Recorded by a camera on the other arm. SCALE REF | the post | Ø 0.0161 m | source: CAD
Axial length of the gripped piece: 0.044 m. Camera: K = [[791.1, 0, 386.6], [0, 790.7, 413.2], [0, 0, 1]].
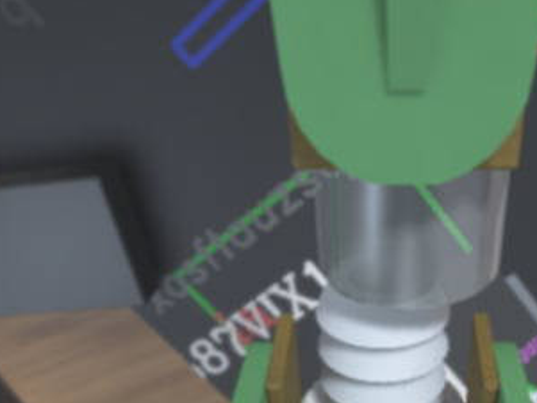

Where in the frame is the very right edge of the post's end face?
x=436, y=276

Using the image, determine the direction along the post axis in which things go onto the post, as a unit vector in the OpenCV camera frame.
[0.00, 0.77, 0.63]

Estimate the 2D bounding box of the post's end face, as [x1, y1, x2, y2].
[329, 251, 436, 304]

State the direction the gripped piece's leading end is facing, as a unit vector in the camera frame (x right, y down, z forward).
[0.00, 0.75, 0.66]

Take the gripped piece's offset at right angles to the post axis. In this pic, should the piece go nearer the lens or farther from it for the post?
Farther

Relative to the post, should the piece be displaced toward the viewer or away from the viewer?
Away from the viewer

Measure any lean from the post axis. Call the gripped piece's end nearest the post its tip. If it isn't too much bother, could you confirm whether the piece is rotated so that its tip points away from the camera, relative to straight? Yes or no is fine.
Yes

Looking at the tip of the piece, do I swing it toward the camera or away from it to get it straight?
Toward

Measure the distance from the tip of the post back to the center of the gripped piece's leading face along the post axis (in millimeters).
2.6 mm

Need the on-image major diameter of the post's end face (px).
107 px

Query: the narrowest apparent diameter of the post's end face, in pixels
54 px

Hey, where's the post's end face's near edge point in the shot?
x=382, y=304

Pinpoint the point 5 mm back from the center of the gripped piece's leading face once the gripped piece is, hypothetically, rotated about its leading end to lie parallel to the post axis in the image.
x=409, y=219

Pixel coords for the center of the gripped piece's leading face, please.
x=408, y=260

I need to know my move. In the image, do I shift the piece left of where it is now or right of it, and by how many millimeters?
Left of it, 3.0 mm

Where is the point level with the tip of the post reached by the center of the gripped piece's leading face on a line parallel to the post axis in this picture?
x=408, y=280
